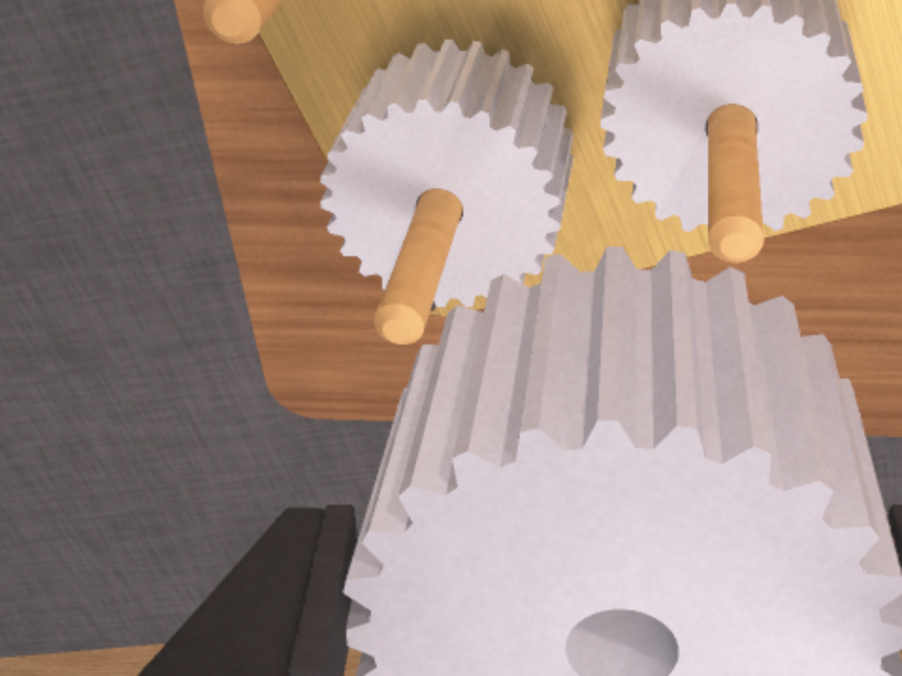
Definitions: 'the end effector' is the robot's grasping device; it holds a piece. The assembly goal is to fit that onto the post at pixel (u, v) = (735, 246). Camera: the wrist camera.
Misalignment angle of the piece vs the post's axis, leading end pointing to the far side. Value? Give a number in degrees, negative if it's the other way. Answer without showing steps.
4.9
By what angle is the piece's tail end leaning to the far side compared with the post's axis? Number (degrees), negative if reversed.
-4.9
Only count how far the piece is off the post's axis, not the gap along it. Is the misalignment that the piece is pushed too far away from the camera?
No
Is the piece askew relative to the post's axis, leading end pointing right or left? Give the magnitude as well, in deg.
2.6 degrees left
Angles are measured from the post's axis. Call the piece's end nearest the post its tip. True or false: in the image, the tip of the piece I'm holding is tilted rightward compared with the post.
False
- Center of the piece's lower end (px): (625, 448)
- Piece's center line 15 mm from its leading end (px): (623, 567)
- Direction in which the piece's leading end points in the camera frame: [0.08, -0.47, 0.88]
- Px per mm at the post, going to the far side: 6.3
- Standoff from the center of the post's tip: 55.2 mm
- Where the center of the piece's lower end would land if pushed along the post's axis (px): (650, 148)
